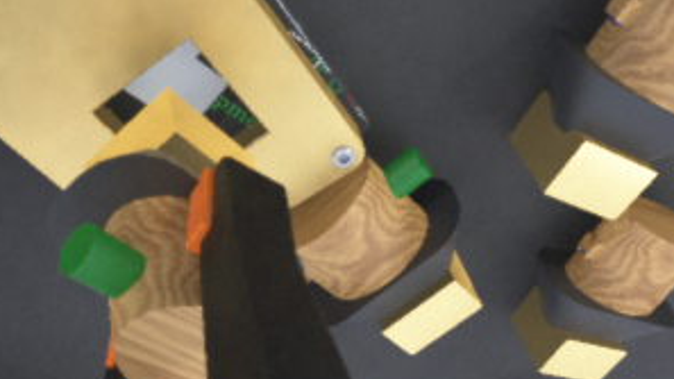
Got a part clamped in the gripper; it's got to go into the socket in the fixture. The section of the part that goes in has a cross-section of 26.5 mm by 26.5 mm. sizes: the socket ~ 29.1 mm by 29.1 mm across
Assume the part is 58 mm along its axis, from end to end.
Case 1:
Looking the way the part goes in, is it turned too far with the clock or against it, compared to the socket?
Against it
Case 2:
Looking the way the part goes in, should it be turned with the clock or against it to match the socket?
With it
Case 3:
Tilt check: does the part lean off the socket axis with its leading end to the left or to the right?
Left
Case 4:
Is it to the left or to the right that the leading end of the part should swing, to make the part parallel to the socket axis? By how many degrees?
6° right
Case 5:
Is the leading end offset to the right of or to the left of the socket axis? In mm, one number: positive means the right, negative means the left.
-2.8
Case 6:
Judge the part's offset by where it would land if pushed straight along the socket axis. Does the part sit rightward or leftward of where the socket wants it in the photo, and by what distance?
Leftward, 2.8 mm
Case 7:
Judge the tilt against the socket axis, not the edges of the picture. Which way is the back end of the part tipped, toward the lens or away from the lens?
Away from the lens
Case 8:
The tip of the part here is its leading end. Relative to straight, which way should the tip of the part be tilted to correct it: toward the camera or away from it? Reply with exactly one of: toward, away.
away
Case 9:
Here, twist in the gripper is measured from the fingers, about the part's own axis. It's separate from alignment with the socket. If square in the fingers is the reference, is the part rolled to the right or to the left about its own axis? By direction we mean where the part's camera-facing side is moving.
Right
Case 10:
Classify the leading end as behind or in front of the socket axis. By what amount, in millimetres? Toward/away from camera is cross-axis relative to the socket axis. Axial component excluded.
0.7 mm behind
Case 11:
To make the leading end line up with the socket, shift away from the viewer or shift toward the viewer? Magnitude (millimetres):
0.7 mm toward
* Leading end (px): [170, 158]
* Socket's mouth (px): [182, 123]
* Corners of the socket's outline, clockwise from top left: [91, 113], [188, 39], [268, 132], [176, 194]
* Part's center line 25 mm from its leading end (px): [183, 234]
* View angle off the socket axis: 33°
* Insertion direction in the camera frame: [-0.12, -0.76, 0.64]
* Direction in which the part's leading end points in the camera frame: [-0.22, -0.78, 0.59]
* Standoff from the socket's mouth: 13.0 mm
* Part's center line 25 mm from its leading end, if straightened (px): [169, 231]
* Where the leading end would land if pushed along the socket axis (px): [170, 125]
